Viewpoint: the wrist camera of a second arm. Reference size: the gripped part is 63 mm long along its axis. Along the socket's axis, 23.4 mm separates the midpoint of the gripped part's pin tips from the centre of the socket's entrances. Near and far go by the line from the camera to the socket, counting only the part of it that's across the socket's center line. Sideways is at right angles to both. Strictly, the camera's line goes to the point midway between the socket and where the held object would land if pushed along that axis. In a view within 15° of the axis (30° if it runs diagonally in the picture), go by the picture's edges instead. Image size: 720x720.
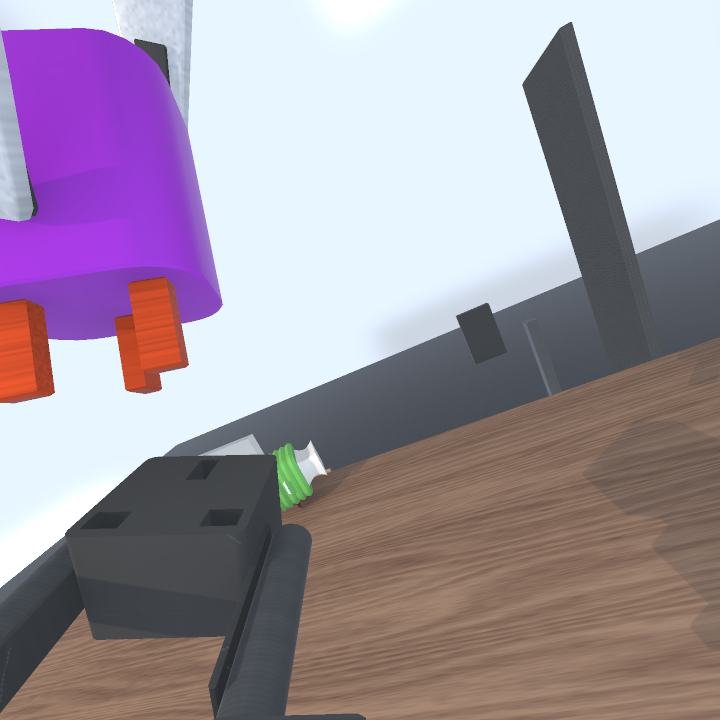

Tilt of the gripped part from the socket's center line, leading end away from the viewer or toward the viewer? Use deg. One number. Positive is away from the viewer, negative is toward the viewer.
-25
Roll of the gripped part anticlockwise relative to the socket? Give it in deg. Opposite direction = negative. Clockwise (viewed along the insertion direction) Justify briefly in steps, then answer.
Across its leading end, its midline runs from (46, 405) to (201, 372)
Matched to the socket, that would run from (58, 405) to (196, 371)
So it's rolled about 11° anticlockwise
Final answer: 11
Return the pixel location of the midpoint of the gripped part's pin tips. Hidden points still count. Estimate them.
(127, 388)
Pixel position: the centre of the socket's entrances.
(188, 488)
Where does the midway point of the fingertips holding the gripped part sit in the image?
(112, 198)
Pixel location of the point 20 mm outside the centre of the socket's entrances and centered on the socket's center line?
(174, 402)
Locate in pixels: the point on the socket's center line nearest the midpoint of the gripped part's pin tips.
(172, 386)
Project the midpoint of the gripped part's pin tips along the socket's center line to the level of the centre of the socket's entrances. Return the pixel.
(147, 491)
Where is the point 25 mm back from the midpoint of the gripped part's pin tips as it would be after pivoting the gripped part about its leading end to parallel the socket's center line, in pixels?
(101, 257)
